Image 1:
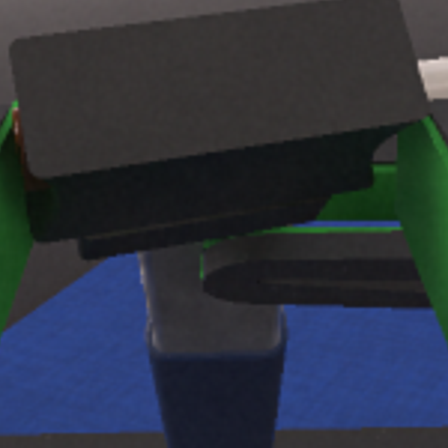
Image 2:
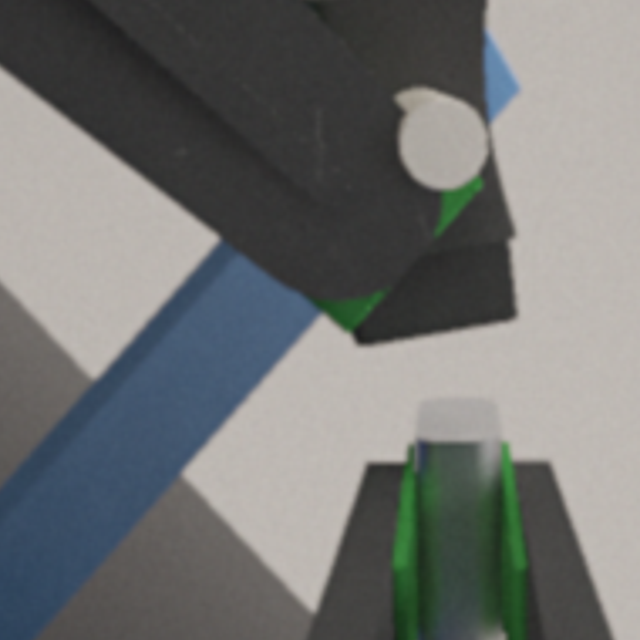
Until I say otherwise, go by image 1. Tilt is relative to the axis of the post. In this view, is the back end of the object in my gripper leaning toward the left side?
No
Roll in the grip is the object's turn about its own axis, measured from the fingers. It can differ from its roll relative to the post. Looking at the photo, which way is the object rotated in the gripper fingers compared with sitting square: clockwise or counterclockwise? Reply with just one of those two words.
counterclockwise
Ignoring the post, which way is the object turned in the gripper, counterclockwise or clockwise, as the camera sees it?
It's turned counterclockwise in the gripper.
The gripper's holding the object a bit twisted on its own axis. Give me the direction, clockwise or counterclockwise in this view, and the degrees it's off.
Counterclockwise, 11.1°
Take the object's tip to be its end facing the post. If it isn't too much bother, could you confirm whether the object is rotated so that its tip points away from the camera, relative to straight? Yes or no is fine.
Yes
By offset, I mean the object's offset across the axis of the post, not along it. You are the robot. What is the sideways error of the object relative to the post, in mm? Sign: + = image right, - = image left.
-3 mm
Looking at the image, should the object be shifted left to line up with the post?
No
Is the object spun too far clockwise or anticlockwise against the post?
anticlockwise
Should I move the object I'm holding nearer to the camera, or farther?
I should move it farther.
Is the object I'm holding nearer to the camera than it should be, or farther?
It's nearer than it should be.
